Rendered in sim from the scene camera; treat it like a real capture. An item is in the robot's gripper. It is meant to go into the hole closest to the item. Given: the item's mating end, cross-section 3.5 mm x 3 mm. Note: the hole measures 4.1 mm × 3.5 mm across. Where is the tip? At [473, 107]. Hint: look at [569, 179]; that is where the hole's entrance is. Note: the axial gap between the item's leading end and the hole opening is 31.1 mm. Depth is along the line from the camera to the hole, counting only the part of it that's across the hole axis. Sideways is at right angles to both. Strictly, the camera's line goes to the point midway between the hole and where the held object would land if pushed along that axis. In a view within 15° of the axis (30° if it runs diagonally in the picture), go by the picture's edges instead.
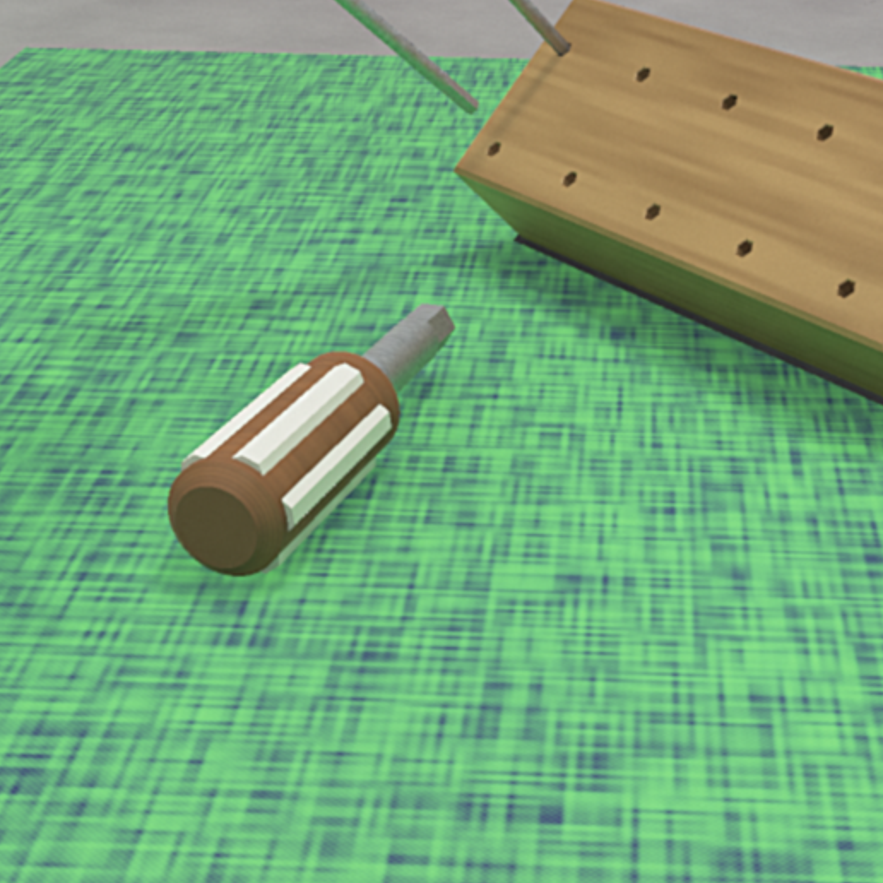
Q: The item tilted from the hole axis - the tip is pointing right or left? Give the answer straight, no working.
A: Right
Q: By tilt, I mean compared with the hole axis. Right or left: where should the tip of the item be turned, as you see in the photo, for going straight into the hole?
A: left
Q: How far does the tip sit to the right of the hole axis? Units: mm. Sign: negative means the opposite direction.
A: -3.9
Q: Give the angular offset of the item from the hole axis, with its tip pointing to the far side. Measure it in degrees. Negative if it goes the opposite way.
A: 4
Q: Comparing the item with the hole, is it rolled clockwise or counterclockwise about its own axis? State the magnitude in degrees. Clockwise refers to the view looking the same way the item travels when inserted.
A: Can't tell exactly from this view: somewhere between 8 degrees clockwise and 32 degrees counterclockwise. I'd look again from closer, or from another side.
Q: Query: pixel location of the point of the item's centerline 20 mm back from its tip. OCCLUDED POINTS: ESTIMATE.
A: [412, 55]
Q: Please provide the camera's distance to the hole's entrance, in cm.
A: 43.0 cm
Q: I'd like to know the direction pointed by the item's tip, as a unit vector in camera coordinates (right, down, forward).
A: [0.57, 0.33, 0.75]
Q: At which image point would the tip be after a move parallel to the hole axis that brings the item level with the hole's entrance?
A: [557, 193]
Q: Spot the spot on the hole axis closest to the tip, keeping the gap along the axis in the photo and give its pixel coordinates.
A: [484, 92]
